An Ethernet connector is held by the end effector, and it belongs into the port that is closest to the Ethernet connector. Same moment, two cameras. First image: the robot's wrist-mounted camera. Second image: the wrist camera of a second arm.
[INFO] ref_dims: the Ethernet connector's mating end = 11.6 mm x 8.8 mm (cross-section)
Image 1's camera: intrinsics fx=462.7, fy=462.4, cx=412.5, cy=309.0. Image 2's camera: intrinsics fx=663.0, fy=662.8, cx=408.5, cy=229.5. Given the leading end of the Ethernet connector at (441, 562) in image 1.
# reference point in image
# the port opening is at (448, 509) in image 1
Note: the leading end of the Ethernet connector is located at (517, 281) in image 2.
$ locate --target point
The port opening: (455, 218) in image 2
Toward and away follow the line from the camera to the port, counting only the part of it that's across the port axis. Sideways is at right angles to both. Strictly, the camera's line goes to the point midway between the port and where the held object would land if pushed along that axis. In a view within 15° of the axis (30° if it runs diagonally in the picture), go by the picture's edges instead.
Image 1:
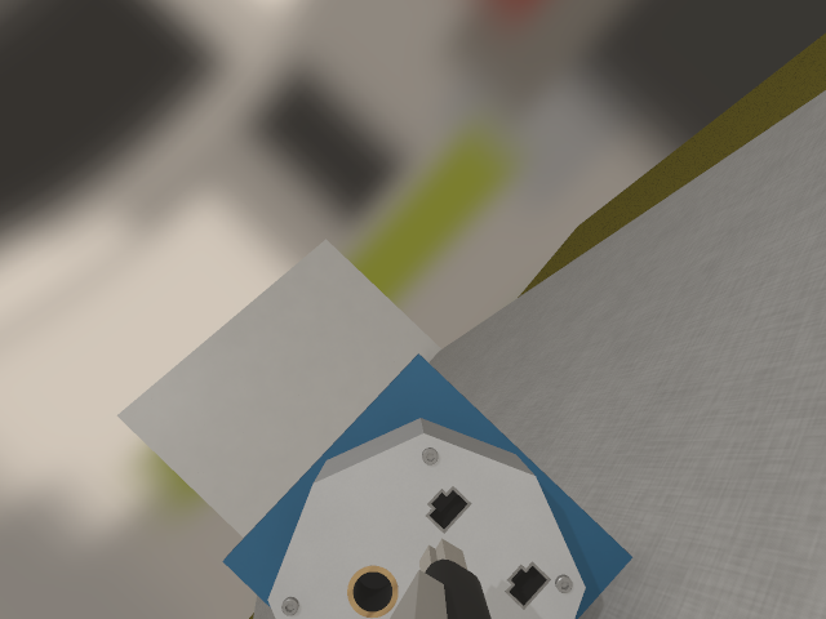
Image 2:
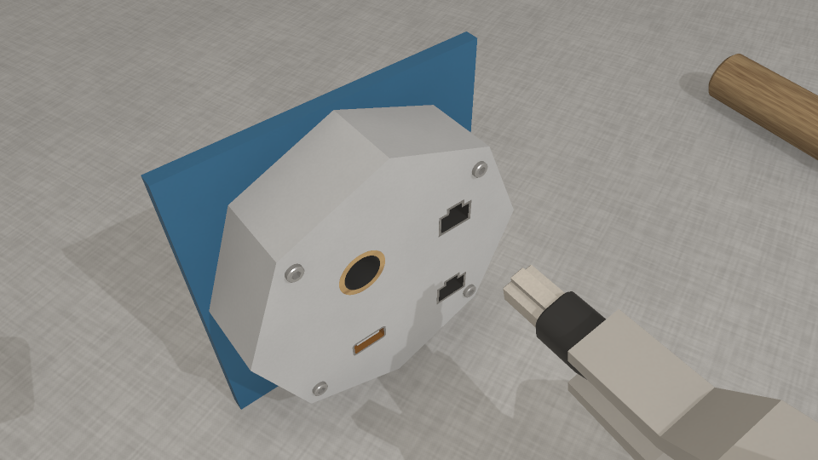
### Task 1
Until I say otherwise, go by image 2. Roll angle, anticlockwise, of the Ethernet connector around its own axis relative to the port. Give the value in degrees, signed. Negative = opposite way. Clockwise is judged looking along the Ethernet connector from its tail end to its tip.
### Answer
13
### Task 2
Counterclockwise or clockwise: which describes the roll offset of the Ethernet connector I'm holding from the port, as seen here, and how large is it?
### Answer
Counterclockwise, 13°.
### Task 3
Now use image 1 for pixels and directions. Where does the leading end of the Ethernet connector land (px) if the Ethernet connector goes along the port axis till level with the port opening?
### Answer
(433, 513)
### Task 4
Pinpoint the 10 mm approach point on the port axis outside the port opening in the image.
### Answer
(451, 521)
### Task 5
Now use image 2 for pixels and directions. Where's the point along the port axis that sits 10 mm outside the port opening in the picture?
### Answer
(474, 235)
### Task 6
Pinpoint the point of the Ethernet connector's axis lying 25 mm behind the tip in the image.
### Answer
(579, 336)
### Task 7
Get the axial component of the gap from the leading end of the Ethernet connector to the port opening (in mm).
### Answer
34.0 mm
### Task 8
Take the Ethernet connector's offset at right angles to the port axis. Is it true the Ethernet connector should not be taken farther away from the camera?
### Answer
No
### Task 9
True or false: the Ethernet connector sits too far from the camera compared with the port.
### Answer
False
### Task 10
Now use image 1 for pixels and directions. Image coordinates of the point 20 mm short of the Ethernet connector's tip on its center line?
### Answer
(448, 606)
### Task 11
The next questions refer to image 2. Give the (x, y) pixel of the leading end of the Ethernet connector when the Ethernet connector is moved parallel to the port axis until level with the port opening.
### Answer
(444, 218)
